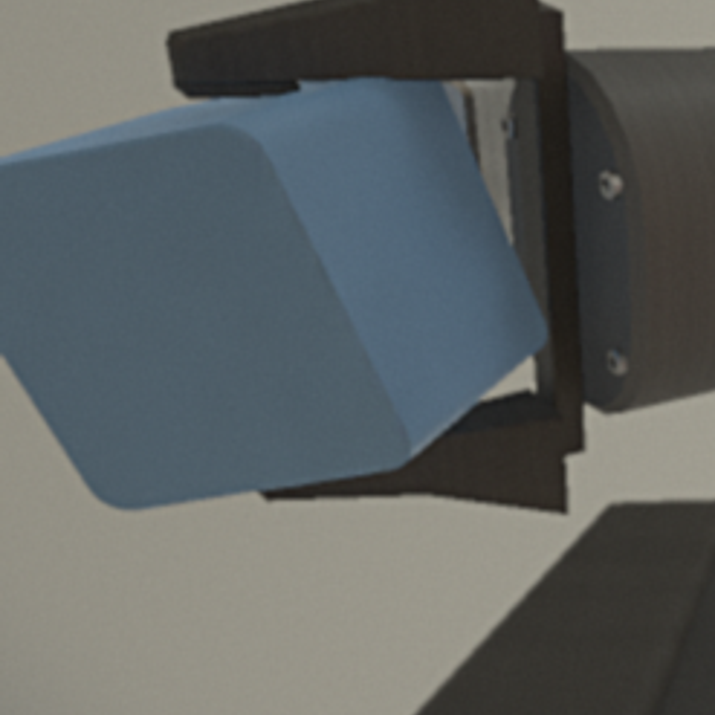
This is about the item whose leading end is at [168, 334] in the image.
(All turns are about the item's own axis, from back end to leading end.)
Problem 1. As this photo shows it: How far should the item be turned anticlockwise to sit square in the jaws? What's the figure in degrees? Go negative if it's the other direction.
-19

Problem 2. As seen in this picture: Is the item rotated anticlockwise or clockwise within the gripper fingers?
Anticlockwise

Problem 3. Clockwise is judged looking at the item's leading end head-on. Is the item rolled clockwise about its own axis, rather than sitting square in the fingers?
No
